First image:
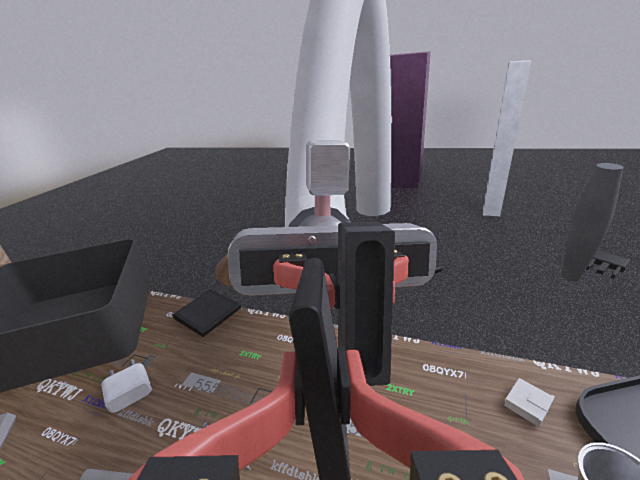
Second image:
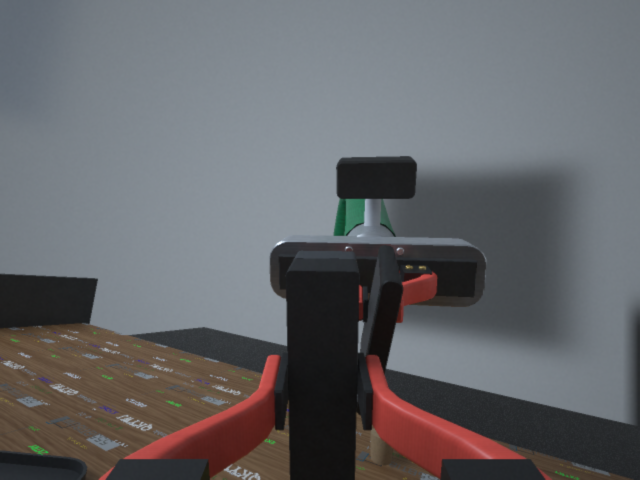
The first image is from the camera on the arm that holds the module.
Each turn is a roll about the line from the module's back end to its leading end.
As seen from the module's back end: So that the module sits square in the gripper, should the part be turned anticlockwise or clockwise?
Clockwise
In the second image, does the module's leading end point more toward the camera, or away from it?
Toward
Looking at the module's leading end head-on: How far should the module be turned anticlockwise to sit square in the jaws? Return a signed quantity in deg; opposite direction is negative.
9
